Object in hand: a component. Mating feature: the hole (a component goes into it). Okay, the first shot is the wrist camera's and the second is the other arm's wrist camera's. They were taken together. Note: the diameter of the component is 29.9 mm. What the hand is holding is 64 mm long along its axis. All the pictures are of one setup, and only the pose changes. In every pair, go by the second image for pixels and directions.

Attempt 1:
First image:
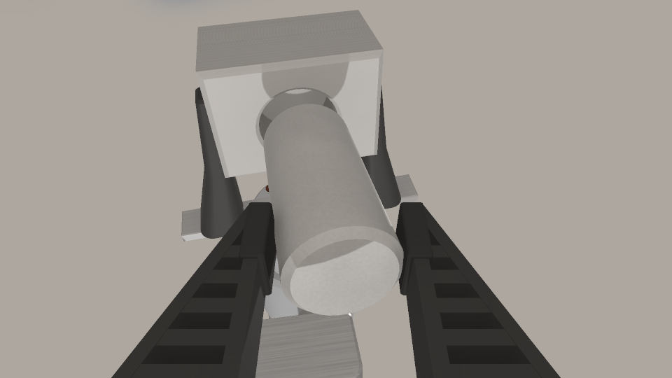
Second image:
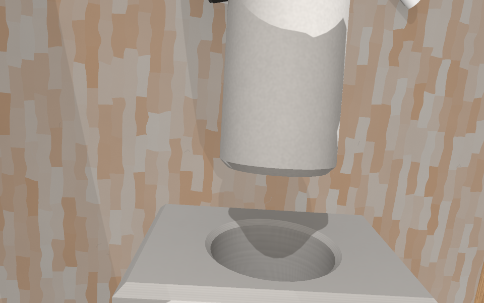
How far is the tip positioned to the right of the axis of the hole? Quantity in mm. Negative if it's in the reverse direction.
-0.7
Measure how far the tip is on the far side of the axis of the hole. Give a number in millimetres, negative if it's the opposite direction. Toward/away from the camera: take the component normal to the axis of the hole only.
6.6
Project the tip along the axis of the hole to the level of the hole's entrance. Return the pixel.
[270, 233]

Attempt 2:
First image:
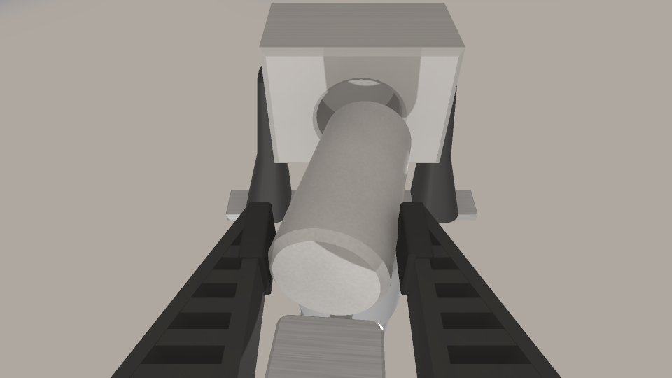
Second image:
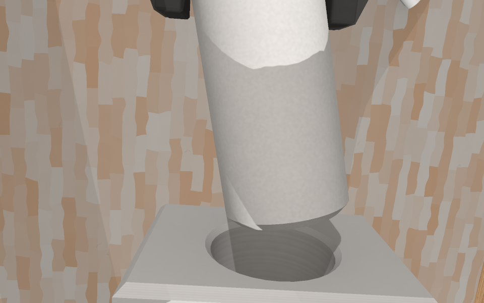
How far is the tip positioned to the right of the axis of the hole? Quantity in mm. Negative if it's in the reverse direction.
2.8
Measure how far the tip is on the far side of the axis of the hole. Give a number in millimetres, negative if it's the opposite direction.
-0.3
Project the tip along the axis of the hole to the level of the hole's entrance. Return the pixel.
[283, 246]

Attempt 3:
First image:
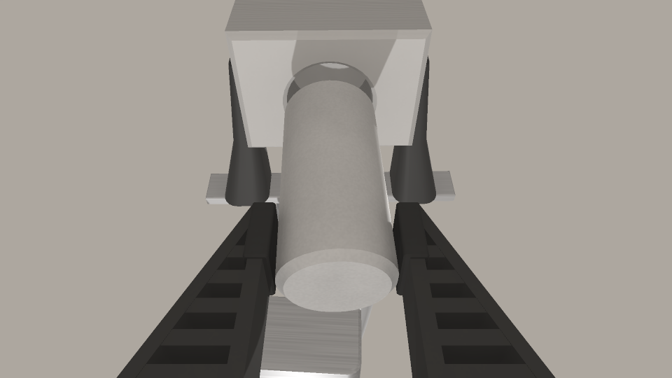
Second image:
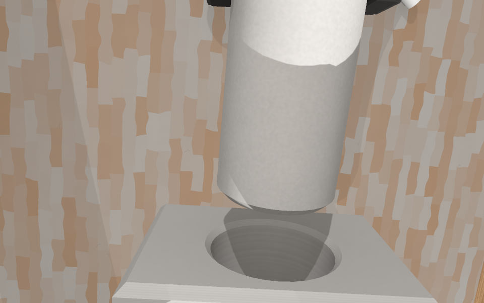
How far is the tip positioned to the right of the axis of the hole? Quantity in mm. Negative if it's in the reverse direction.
-0.8
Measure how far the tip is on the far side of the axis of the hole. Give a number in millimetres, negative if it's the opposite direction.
4.4
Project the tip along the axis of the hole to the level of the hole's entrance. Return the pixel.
[270, 237]

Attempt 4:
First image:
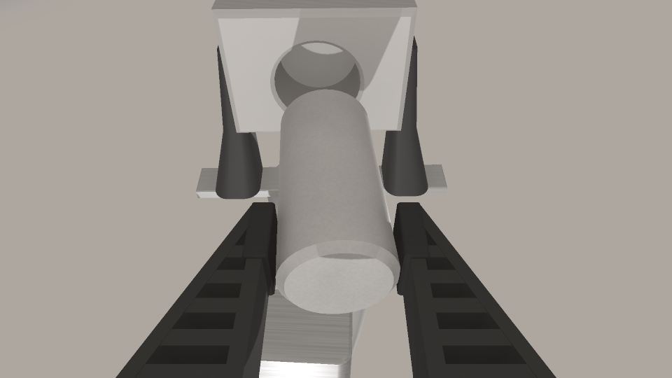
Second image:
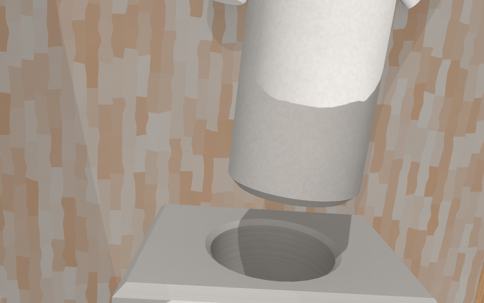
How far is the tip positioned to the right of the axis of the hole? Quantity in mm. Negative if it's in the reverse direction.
3.2
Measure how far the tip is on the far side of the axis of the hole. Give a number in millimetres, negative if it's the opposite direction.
-4.4
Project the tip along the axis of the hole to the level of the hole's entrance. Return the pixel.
[284, 254]

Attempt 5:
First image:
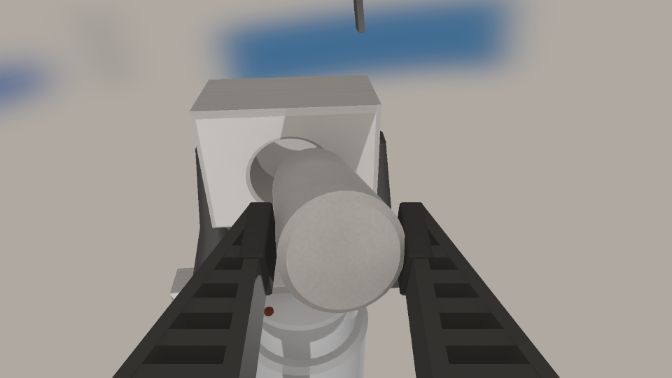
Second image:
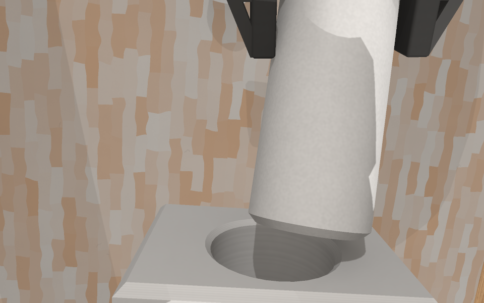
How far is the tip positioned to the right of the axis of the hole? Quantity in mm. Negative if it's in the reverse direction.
8.0
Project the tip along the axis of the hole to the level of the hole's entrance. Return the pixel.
[304, 248]

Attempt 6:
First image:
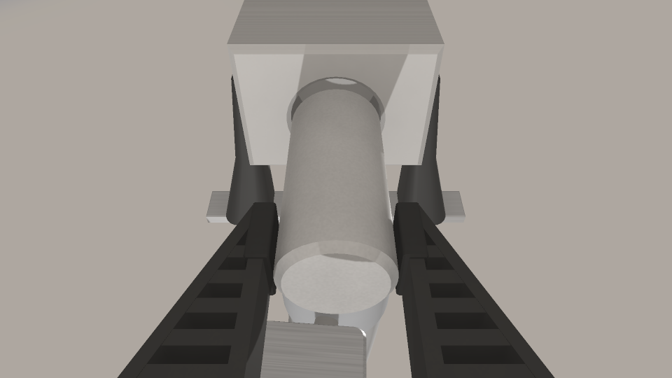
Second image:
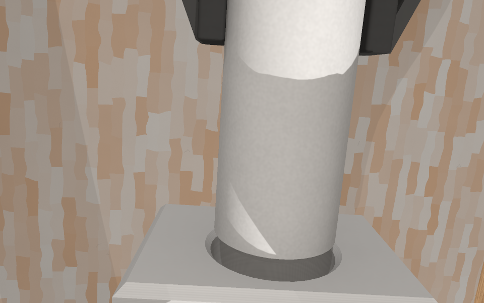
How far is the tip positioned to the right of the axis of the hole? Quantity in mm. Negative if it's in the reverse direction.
0.0
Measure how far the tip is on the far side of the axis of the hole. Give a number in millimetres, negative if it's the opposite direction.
0.0
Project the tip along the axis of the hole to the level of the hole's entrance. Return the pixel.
[272, 244]
